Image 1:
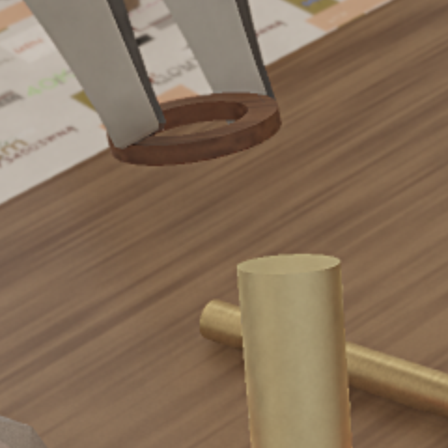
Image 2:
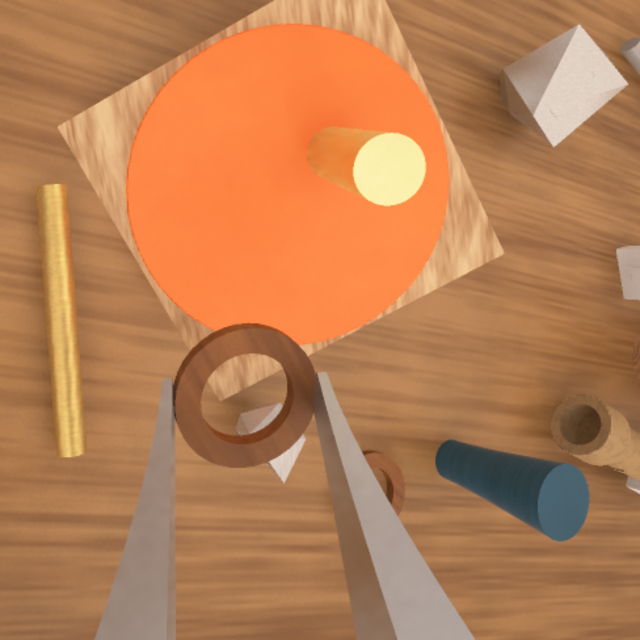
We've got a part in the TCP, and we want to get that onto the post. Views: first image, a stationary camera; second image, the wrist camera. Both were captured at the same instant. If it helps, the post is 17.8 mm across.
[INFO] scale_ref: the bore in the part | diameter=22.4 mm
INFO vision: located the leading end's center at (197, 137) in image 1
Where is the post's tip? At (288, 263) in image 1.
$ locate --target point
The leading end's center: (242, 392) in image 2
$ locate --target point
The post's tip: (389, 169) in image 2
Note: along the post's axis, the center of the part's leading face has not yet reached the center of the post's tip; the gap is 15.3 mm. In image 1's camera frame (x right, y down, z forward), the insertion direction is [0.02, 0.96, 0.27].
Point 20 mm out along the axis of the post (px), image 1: (280, 149)
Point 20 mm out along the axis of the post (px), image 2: (419, 178)
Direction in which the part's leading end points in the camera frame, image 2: [-0.20, -0.18, 0.96]
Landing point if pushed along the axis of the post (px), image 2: (237, 366)
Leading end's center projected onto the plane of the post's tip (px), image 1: (203, 212)

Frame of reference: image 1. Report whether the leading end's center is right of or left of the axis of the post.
Left

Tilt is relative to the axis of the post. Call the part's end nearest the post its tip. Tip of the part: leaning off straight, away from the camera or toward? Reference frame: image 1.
Away

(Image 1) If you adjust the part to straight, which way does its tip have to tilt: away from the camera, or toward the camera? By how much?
Toward the camera, 9 degrees

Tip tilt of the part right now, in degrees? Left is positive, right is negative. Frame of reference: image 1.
-7°

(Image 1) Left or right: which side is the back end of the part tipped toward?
Left

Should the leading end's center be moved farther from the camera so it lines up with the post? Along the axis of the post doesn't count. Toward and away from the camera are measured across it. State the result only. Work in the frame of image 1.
No

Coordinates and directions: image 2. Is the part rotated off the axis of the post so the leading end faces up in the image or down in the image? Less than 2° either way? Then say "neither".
neither

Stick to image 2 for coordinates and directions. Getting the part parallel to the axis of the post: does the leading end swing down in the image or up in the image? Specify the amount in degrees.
Up, 1°
